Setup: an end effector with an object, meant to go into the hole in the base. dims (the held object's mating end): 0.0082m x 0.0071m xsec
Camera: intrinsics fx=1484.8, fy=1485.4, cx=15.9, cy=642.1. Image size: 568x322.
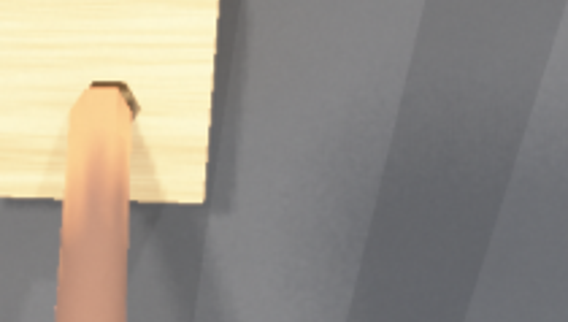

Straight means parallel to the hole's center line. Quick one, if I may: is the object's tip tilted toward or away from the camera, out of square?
Toward
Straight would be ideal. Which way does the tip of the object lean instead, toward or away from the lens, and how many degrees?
Toward the lens, 3°
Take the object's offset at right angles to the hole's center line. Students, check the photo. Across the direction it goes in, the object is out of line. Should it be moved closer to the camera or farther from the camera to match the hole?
Farther
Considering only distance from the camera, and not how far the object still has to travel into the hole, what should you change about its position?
Move it farther from the camera
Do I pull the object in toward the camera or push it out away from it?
Push it out away from the camera, 1 mm.
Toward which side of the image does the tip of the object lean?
Left
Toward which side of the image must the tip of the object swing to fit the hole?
Right
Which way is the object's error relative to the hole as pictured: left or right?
Left
